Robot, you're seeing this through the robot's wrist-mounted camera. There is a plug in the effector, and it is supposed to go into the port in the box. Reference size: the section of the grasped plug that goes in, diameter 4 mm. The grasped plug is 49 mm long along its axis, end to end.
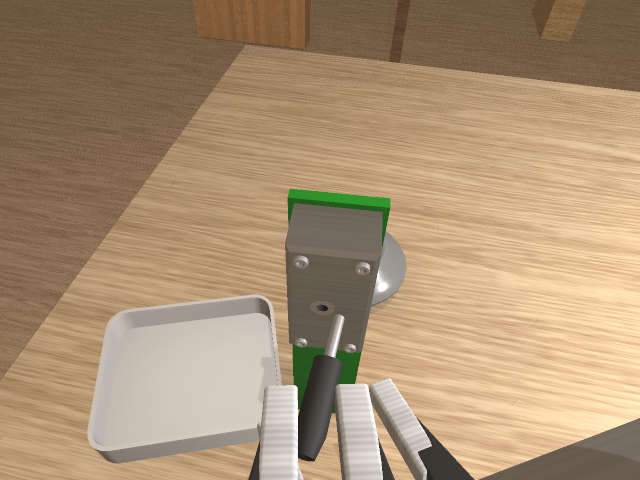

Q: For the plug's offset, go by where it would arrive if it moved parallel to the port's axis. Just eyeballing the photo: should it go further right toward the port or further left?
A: It should go further left.
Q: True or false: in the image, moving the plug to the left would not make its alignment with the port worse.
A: True
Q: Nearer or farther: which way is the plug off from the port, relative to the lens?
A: Nearer
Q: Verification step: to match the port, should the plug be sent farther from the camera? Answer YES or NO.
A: YES
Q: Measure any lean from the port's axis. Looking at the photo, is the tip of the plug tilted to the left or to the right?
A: To the right.
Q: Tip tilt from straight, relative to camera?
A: 4° toward the camera.
